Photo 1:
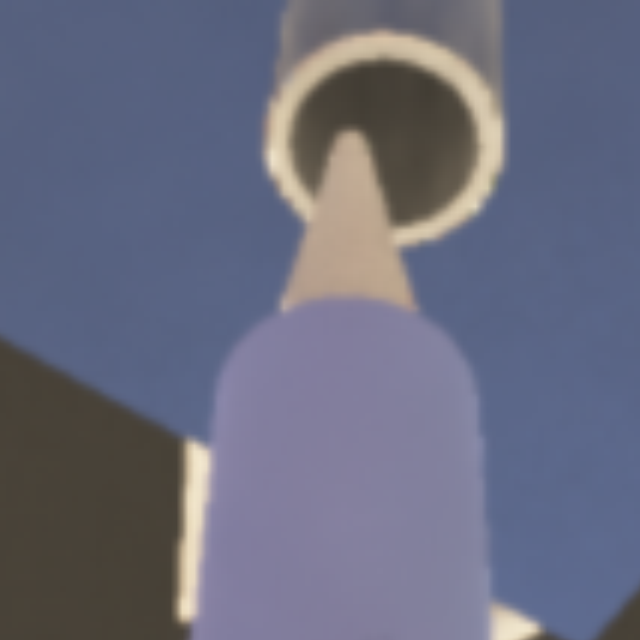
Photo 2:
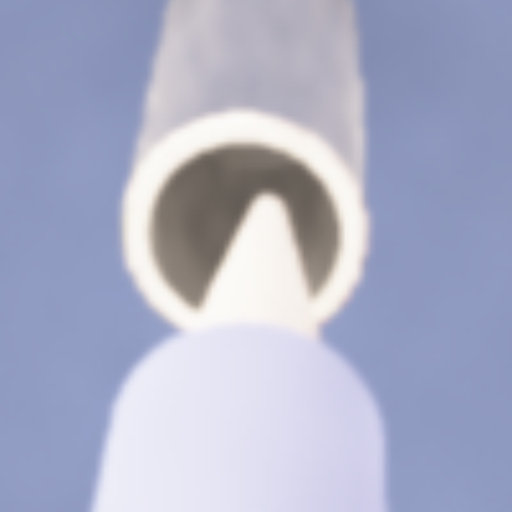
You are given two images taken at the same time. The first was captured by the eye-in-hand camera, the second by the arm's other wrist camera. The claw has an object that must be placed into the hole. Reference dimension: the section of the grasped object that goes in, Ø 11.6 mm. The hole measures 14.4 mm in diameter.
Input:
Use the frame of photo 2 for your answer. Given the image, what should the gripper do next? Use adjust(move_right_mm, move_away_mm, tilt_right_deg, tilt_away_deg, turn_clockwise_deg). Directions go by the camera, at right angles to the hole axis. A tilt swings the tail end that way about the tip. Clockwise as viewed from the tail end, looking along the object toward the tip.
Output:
adjust(-1.6, 1.9, 1, -2, 0)
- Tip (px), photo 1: [350, 145]
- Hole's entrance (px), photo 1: [384, 145]
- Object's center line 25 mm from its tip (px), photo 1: [348, 310]
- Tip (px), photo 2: [268, 211]
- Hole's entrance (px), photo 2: [244, 234]
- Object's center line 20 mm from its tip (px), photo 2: [257, 325]
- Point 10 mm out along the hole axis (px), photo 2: [240, 283]
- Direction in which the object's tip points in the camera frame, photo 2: [0.11, -0.26, 0.96]
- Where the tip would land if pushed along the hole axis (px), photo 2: [268, 211]
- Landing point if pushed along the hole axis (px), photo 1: [350, 144]
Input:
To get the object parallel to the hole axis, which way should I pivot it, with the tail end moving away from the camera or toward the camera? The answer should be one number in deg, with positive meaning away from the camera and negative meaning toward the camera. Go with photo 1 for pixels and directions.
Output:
1
